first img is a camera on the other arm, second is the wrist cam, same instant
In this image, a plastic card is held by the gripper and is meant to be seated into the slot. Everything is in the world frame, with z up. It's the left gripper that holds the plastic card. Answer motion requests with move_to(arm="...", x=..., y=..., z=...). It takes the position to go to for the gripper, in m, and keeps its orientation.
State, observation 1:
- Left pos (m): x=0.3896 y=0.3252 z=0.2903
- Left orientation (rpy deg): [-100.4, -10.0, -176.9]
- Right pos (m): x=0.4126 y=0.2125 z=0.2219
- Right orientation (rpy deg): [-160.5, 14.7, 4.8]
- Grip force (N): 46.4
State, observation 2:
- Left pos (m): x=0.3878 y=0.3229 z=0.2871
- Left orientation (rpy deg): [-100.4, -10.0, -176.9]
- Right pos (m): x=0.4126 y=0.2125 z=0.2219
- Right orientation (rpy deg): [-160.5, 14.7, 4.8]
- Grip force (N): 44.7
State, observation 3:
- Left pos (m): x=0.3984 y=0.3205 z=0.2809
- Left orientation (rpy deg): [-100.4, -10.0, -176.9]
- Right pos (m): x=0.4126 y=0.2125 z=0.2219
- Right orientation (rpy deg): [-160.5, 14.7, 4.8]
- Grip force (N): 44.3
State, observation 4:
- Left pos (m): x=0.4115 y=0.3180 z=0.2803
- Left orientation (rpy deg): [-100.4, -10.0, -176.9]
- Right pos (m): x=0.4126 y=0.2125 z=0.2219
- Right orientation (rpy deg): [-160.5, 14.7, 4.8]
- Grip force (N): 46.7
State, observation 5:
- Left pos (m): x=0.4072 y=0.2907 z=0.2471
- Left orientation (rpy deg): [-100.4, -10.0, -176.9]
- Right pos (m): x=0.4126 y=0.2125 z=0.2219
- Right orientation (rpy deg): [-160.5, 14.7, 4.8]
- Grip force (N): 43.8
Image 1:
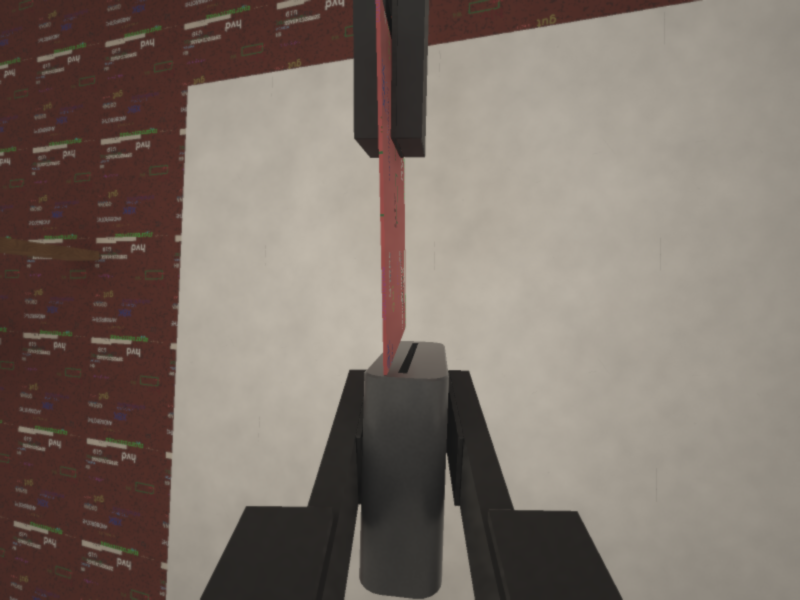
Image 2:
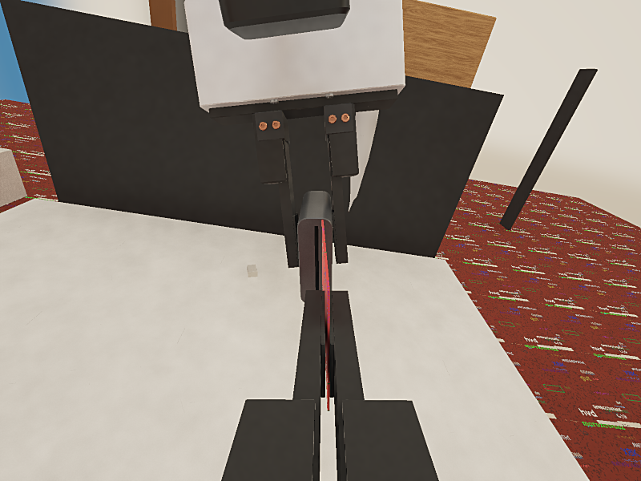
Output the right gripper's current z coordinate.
0.2219 m
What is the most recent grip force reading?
43.8 N
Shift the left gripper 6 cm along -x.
move_to(arm="left", x=0.3472, y=0.2907, z=0.2471)
